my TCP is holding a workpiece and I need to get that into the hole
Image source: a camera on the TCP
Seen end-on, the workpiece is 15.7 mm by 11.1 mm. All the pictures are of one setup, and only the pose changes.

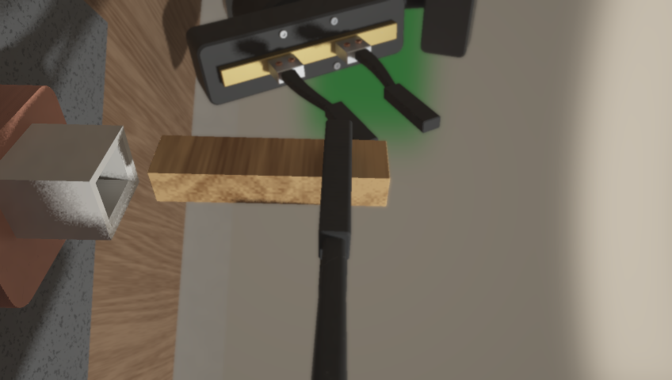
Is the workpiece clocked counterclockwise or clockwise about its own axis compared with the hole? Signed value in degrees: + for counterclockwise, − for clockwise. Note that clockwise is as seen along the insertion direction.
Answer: 6
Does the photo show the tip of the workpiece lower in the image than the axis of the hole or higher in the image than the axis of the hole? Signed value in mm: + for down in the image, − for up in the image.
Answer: -4.2
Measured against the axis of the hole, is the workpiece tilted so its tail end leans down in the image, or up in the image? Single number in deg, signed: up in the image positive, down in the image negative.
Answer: 0
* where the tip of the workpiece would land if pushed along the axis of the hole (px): [120, 166]
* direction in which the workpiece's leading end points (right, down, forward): [-1.00, -0.02, -0.01]

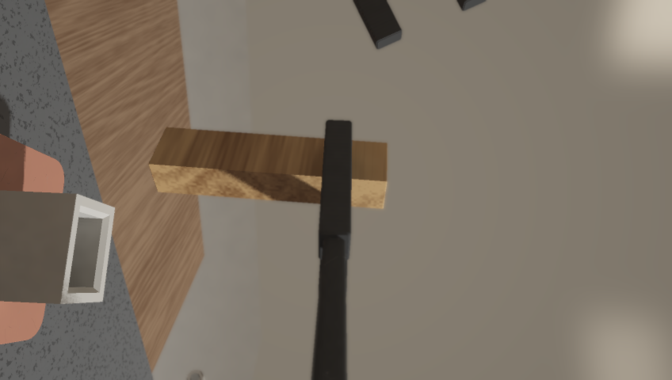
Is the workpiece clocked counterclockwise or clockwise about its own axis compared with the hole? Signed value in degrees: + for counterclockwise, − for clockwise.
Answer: -32
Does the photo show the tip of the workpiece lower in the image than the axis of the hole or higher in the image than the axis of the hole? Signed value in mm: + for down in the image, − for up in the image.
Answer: -25.7
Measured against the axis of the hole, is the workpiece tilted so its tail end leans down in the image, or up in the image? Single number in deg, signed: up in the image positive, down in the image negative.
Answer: -2
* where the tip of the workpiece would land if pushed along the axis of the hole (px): [127, 157]
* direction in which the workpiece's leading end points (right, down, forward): [-1.00, -0.07, 0.04]

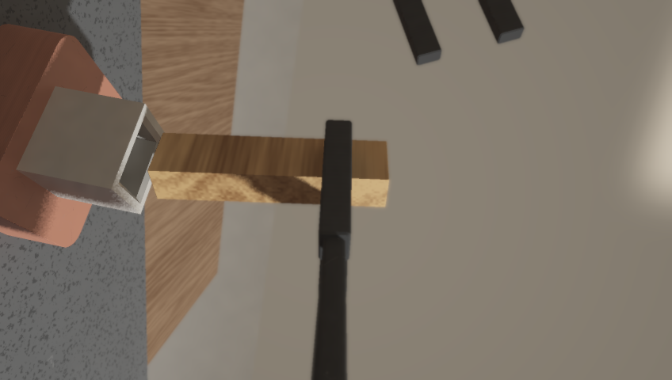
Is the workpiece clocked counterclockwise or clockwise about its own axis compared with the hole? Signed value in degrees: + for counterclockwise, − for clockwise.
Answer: -23
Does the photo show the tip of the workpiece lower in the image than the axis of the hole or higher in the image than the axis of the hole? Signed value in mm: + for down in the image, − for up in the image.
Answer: 0.3
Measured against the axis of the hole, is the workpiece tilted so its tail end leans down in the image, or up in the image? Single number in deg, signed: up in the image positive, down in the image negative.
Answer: 9
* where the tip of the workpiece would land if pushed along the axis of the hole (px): [145, 162]
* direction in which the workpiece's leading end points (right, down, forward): [-1.00, -0.04, 0.01]

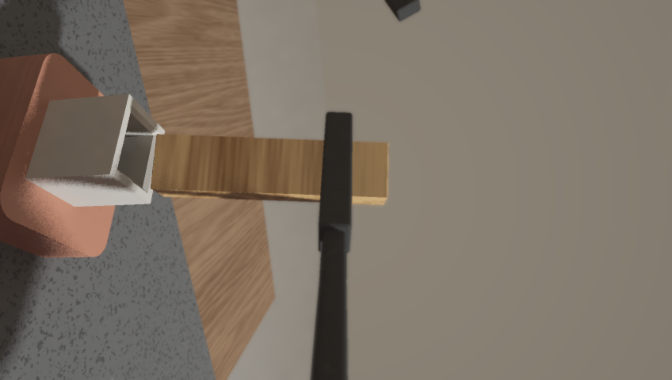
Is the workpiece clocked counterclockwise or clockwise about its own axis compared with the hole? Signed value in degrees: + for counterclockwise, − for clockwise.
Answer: 12
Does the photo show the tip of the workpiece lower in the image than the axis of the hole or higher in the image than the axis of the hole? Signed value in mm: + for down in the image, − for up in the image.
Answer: 4.9
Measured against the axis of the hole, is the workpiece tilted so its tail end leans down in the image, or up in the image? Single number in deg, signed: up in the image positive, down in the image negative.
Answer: -5
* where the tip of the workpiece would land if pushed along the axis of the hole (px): [136, 167]
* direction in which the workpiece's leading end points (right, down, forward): [-1.00, -0.04, 0.01]

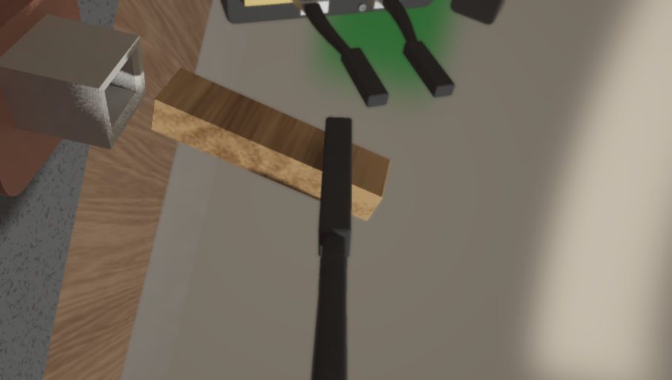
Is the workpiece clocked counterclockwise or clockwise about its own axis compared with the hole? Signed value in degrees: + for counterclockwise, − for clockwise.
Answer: -1
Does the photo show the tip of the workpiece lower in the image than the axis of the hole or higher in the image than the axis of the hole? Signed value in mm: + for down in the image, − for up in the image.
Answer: -0.9
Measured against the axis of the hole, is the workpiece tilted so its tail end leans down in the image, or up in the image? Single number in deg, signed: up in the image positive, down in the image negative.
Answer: -11
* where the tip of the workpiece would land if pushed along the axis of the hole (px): [123, 88]
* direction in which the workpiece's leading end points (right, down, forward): [-0.91, -0.39, -0.10]
